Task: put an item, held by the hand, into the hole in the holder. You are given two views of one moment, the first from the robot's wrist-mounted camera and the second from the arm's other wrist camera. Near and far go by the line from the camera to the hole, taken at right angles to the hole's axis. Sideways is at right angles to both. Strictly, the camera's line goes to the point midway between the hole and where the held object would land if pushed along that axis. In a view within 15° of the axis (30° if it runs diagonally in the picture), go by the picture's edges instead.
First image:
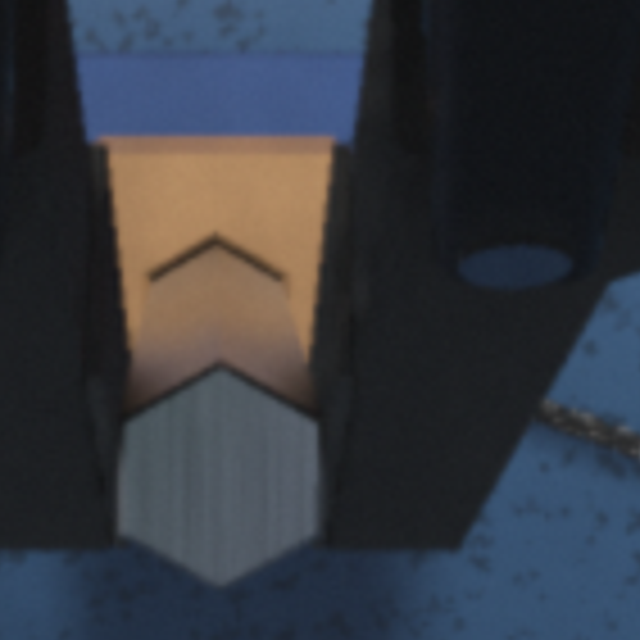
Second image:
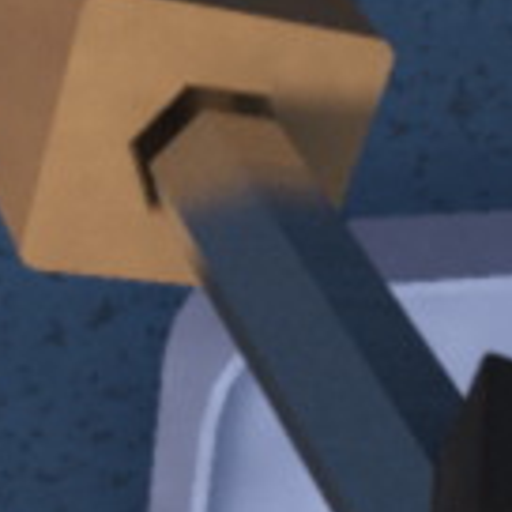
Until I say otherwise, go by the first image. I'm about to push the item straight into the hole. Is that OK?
Yes. It's lined up and straight, so guide it straight in.
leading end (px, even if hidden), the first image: (216, 320)
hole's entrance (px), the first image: (215, 316)
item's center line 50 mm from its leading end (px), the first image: (218, 409)
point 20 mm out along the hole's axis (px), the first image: (215, 346)
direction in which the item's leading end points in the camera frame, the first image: [-0.01, -0.22, 0.98]
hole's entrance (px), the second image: (208, 154)
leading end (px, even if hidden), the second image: (220, 172)
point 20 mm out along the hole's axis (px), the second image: (286, 279)
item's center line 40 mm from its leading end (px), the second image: (391, 446)
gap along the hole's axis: 3 mm
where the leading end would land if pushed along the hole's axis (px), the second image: (208, 154)
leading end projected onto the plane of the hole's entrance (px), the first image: (216, 316)
